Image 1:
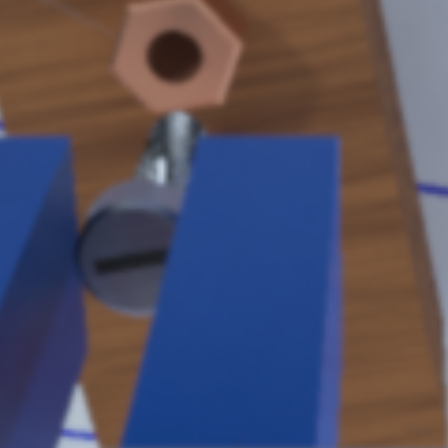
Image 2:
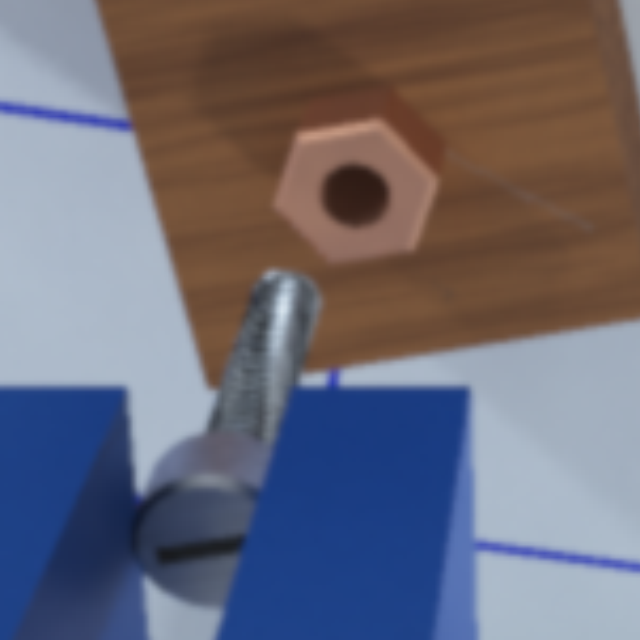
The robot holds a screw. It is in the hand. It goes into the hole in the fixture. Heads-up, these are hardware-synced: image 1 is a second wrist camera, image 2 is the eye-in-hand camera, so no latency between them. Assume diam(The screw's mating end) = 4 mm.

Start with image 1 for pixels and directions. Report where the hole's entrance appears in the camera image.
(174, 57)

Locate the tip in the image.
(178, 136)

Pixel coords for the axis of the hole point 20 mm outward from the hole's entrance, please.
(140, 157)

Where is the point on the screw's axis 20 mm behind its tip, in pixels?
(140, 251)

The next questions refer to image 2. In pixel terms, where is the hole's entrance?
(355, 196)

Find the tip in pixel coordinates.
(286, 299)

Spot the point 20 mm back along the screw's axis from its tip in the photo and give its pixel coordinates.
(217, 528)

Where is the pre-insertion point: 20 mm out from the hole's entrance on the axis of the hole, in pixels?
(305, 364)

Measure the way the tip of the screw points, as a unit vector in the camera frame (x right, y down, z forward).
[0.00, -0.35, 0.94]

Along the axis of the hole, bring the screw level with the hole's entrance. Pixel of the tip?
(324, 184)

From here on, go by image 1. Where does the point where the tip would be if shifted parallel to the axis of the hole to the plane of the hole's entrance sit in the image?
(199, 66)

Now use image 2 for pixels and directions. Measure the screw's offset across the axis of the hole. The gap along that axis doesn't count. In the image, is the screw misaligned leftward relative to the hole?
Yes

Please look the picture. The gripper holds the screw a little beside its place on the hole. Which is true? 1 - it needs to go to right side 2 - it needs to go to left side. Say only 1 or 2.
1

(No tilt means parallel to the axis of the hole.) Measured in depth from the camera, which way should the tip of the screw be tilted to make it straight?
Away from the camera

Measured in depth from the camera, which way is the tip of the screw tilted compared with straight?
Toward the camera

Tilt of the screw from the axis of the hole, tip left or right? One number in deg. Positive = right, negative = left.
-1

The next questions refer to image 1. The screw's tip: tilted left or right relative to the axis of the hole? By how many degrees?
right, 1°

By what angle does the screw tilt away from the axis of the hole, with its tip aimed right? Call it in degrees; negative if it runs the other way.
1
